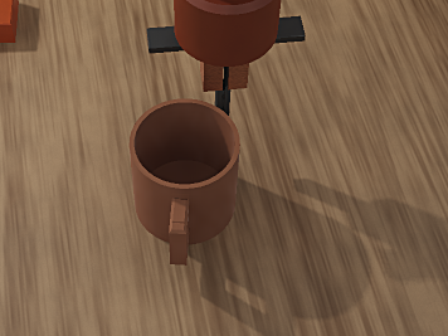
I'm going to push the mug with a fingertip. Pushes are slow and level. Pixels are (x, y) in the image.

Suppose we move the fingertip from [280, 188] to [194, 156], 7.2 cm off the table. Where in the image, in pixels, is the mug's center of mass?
[184, 184]

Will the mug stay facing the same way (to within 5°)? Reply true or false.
true
